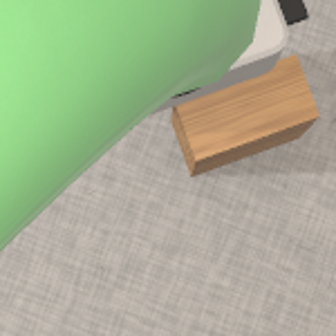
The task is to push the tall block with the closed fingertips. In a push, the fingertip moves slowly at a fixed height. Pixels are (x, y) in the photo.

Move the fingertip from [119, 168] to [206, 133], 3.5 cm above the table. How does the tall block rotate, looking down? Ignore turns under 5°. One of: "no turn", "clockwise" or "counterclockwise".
no turn
